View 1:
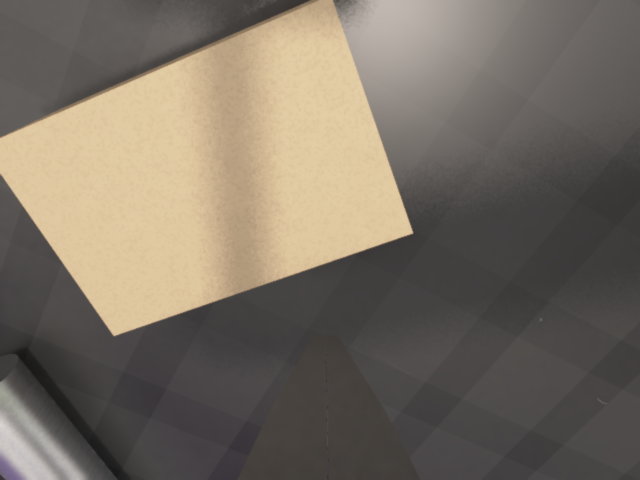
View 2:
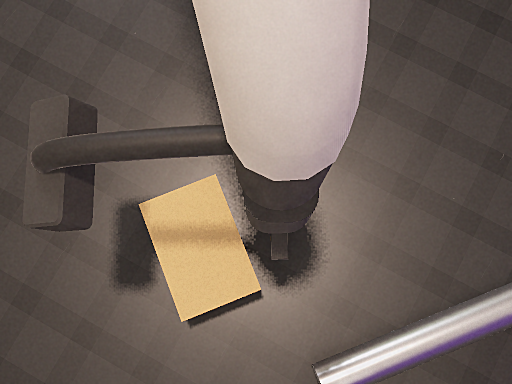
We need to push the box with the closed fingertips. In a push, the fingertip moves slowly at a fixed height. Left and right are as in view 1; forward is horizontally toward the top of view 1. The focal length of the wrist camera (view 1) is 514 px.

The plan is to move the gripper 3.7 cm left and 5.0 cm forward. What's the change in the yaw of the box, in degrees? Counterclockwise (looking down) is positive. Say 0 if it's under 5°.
-21

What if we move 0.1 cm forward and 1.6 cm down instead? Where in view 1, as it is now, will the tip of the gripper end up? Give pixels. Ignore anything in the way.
(325, 320)

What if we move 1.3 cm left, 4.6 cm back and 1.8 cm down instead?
(291, 416)

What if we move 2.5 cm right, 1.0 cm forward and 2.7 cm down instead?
(394, 283)
